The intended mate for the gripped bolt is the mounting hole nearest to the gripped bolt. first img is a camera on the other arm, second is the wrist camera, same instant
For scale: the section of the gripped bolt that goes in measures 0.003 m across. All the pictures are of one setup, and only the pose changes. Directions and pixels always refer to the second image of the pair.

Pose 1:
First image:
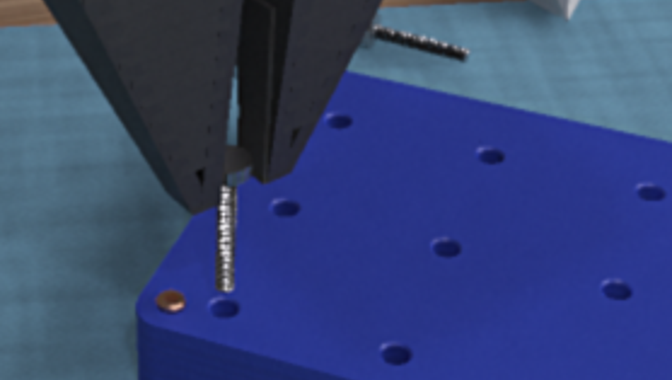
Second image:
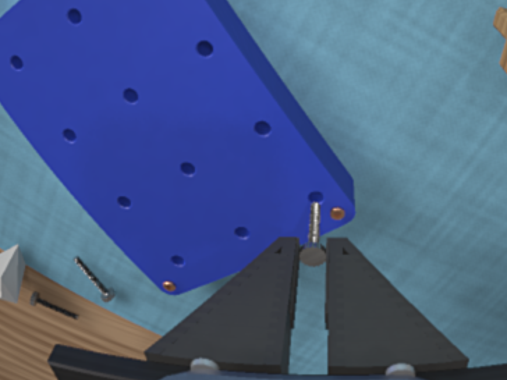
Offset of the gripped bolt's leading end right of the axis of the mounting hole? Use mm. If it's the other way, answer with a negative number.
0.0
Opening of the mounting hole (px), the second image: [316, 198]
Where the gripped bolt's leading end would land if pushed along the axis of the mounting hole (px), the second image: [316, 198]

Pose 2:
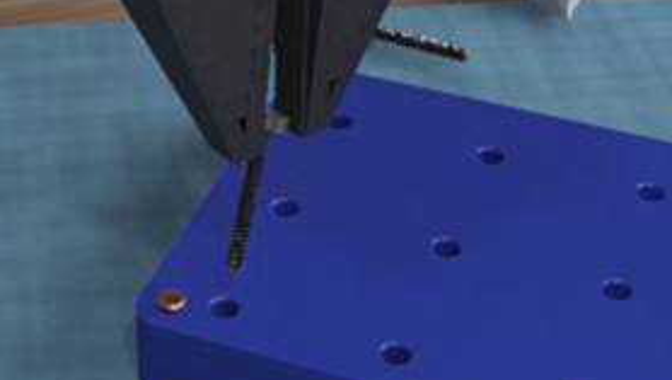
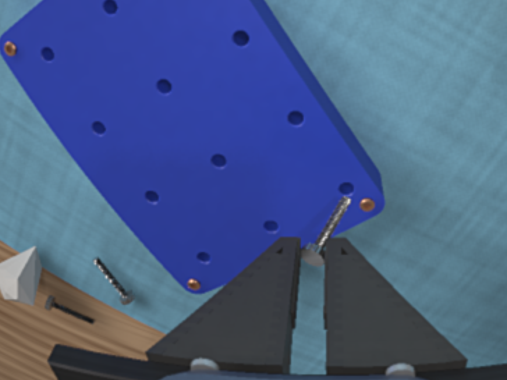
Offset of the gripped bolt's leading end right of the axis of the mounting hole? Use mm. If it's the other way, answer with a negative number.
-0.1
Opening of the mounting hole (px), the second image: [346, 189]
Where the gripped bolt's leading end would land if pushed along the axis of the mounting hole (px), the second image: [346, 183]
